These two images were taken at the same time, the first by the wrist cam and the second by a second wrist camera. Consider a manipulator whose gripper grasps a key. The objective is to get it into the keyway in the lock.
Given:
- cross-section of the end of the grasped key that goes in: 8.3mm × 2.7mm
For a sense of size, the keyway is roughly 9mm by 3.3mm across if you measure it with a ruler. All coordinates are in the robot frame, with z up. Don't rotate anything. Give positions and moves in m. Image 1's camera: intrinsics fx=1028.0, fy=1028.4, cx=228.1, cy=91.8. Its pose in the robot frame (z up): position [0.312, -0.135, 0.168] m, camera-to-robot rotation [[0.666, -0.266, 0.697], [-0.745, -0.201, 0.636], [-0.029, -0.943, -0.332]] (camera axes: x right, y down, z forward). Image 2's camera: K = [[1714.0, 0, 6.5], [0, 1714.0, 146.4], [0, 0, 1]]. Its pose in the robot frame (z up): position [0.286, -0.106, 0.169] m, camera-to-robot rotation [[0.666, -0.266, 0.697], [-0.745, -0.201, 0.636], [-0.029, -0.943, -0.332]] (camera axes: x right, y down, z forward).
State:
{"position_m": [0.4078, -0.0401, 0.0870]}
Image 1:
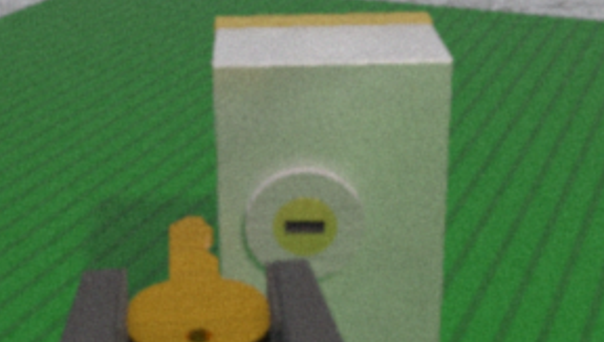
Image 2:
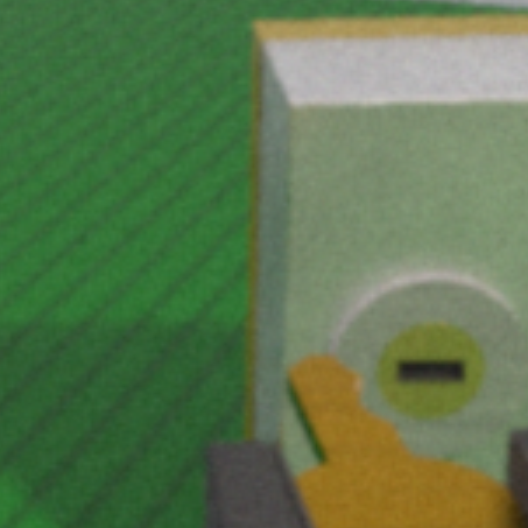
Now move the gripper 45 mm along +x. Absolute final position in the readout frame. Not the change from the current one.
[0.4528, -0.0401, 0.0870]
